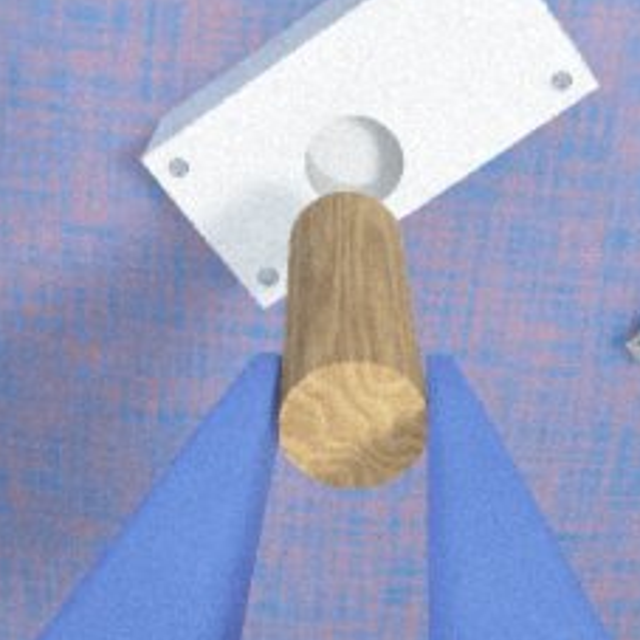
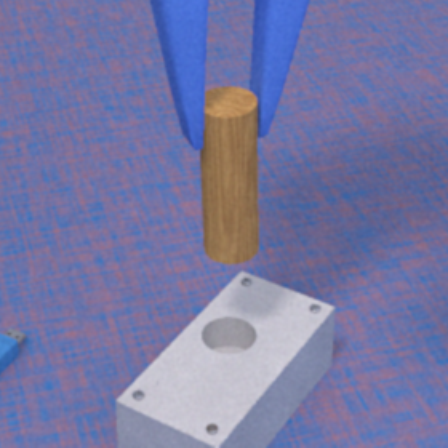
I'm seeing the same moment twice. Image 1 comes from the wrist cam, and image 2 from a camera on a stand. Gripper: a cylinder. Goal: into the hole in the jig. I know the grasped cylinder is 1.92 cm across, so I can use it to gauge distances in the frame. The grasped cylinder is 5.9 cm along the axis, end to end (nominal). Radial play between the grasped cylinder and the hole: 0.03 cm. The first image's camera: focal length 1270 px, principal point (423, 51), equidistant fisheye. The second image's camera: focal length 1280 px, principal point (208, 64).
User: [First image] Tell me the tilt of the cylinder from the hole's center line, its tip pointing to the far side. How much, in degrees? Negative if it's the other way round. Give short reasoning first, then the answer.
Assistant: If it were straight, the cylinder would be seen about 24° from end-on
It's seen about 23° from end-on
Its rear end leans 24 - 23 = 1° to the near side, so its tip points to the far side
Answer: 1
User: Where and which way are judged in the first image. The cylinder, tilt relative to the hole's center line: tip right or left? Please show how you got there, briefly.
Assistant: Tip at (346, 244)
50 mm back along its center line: (352, 393)
If it were straight, that would be at (339, 394)
The difference has a component of 12.7 px right
At about 7.56 px/mm, that's 12.7 / 7.56 = 1.7 mm
Its rear end leans asin(1.7 / 50) = 2° that way, so its tip points left
Answer: Left
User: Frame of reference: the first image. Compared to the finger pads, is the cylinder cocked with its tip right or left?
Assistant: Left
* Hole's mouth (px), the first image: (354, 162)
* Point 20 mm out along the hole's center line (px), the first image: (352, 200)
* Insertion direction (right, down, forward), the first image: [-0.04, -0.26, 0.97]
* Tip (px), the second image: (231, 246)
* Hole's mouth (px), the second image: (229, 335)
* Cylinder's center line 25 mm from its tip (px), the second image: (229, 187)
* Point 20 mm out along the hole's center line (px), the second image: (229, 291)
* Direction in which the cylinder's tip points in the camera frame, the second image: [0.03, 0.87, 0.50]
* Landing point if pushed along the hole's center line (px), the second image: (230, 333)
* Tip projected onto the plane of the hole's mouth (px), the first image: (349, 165)
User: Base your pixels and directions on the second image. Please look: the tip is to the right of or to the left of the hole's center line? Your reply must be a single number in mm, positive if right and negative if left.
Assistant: 0.5
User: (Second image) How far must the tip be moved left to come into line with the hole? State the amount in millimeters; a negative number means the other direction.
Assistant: 0.5
